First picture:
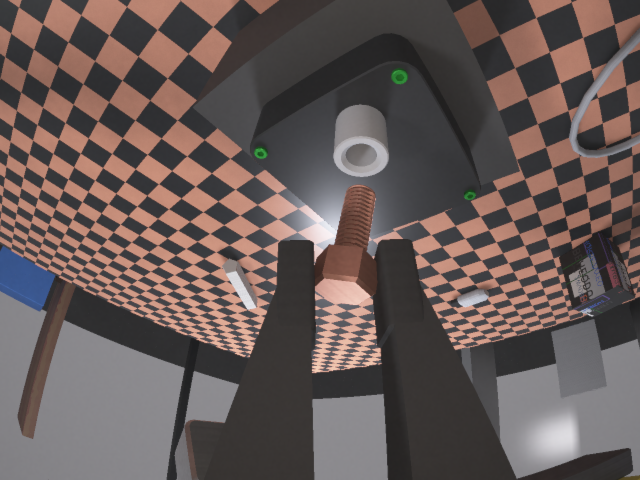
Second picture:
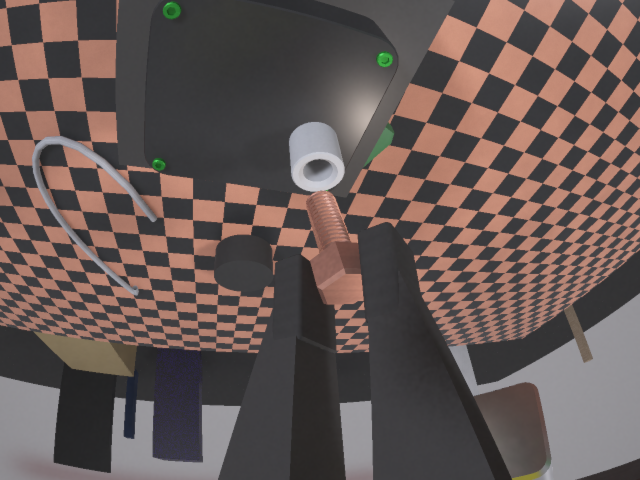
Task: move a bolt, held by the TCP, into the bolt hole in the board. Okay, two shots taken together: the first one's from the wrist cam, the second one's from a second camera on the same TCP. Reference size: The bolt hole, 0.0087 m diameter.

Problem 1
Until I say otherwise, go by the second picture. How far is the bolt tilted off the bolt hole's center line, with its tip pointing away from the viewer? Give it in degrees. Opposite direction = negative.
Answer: 4

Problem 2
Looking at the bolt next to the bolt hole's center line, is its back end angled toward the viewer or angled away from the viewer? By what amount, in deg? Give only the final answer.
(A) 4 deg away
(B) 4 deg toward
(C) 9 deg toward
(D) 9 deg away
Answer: B

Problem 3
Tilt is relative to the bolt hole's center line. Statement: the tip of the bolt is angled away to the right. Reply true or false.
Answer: false

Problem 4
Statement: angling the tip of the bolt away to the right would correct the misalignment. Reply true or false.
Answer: true

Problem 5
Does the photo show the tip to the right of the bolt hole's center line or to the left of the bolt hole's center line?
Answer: Left

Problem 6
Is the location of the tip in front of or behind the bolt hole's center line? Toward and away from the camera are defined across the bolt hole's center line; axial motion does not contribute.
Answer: In front

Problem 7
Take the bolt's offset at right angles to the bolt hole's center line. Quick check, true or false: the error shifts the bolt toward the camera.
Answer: True
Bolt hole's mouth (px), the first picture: (361, 158)
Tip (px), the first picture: (360, 194)
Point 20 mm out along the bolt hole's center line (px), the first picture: (361, 215)
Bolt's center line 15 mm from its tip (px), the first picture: (351, 242)
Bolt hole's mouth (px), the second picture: (318, 173)
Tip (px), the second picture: (320, 201)
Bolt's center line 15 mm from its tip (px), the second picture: (334, 243)
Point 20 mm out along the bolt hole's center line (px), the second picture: (326, 227)
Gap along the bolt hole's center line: 12.0 mm
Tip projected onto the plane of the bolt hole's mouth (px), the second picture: (315, 170)
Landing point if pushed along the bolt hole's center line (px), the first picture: (360, 162)

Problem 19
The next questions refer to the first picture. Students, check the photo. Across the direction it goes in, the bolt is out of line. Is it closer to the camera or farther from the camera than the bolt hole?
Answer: Farther

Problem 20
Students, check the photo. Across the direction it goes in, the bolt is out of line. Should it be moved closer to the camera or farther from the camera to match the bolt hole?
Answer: Closer
